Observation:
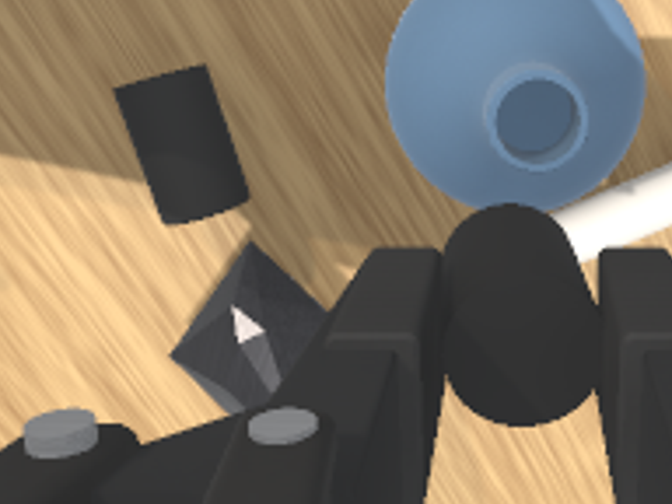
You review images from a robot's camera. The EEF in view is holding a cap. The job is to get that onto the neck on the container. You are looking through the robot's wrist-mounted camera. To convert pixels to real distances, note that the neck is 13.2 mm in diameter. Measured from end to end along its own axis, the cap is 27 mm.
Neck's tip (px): [538, 122]
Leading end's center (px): [508, 267]
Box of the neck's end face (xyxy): [486, 69, 589, 173]
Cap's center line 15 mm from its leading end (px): [517, 310]
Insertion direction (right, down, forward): [-0.08, -0.30, 0.95]
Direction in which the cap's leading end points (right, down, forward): [-0.08, -0.35, 0.93]
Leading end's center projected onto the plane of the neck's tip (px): [507, 266]
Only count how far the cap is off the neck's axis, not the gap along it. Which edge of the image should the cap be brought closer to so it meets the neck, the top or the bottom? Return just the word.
top
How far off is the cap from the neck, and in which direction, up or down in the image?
19.0 mm down
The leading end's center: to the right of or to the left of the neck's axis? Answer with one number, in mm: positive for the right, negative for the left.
-3.9
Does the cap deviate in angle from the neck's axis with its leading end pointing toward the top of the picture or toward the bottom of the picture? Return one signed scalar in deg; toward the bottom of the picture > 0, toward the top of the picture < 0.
-3
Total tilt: 3°
